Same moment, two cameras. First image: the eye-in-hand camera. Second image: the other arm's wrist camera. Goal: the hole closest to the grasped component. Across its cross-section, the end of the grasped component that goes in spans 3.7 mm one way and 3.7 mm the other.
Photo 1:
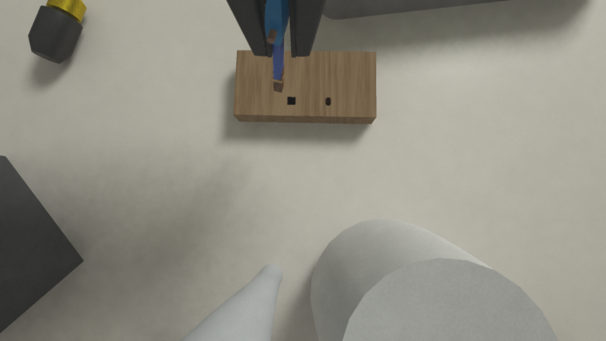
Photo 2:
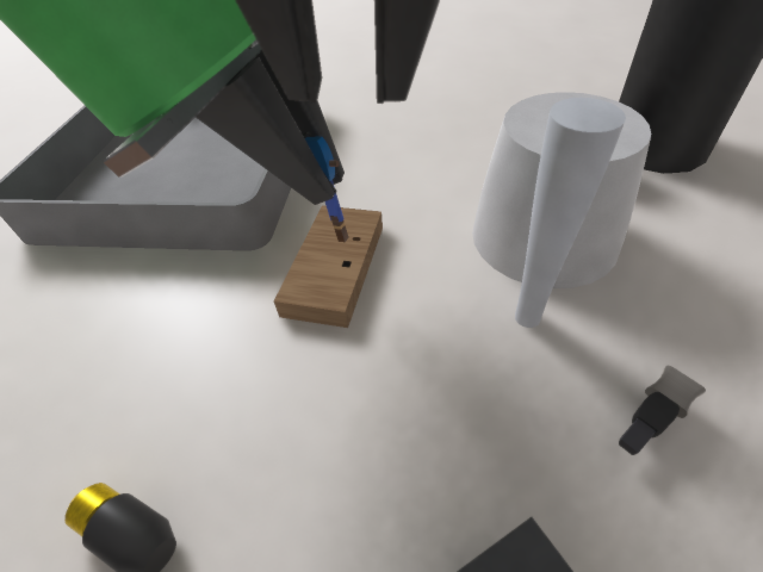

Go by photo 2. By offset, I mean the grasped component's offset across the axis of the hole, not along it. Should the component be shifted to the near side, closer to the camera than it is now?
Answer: No
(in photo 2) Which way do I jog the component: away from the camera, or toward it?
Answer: away
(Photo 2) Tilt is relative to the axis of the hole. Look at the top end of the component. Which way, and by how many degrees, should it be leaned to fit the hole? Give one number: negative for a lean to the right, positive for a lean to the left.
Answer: -6.9°
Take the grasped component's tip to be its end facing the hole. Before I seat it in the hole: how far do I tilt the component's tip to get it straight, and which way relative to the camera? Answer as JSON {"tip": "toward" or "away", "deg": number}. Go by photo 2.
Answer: {"tip": "away", "deg": 9.3}
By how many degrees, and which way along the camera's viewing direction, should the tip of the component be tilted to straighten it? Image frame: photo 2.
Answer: 9.3° away from the camera
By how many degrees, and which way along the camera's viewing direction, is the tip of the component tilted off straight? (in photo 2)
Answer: 9.3° toward the camera
